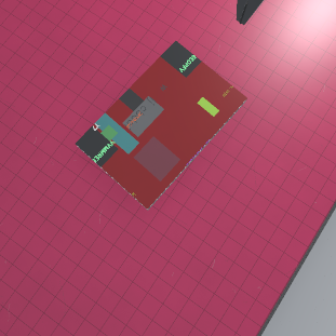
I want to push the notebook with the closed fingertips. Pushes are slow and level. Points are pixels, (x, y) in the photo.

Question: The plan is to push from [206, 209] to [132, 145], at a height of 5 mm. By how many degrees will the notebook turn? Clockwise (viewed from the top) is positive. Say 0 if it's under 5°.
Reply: 29
